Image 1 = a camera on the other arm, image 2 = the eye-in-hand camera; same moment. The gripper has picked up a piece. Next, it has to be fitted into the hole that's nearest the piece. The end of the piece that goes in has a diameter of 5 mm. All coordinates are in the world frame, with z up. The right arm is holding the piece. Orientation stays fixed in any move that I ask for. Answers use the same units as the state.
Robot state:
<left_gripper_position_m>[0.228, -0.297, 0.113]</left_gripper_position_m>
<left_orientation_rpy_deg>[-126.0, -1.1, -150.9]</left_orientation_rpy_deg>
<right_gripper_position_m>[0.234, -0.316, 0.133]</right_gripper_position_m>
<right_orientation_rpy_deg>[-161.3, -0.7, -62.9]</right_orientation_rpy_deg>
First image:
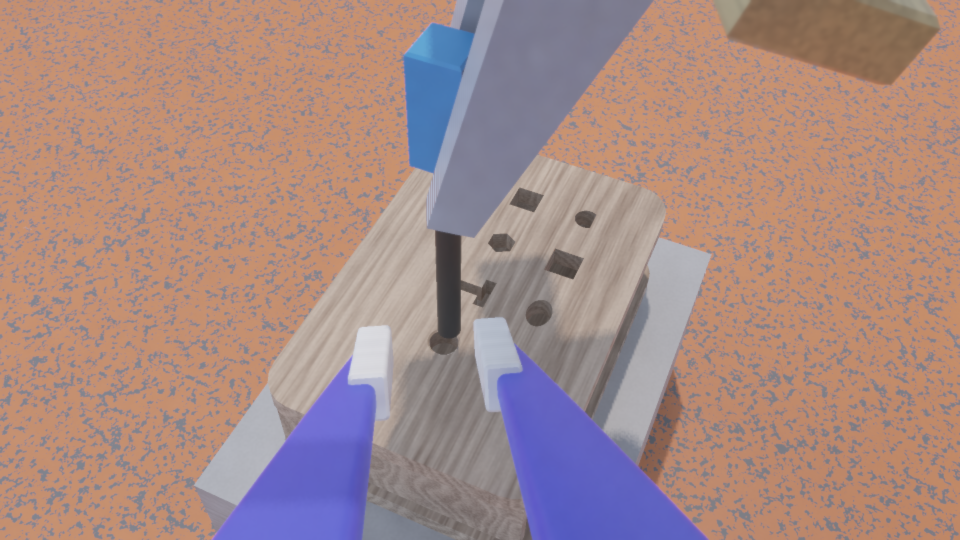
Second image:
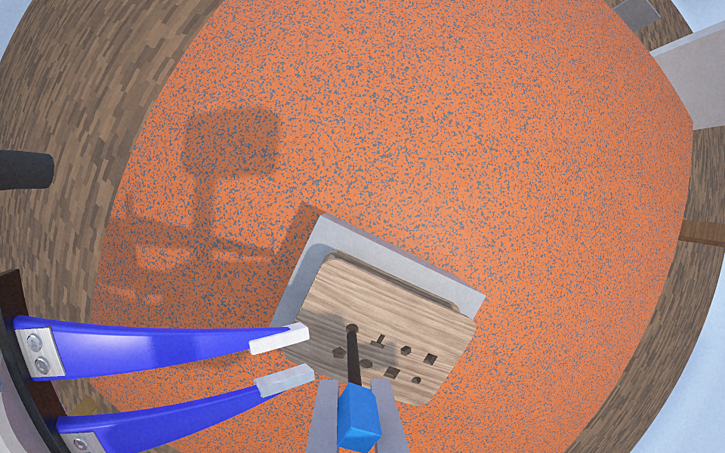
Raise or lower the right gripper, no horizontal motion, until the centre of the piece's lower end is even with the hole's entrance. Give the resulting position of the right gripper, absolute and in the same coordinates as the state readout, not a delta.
[0.234, -0.316, 0.129]

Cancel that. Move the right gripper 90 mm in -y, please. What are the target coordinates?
[0.234, -0.406, 0.133]
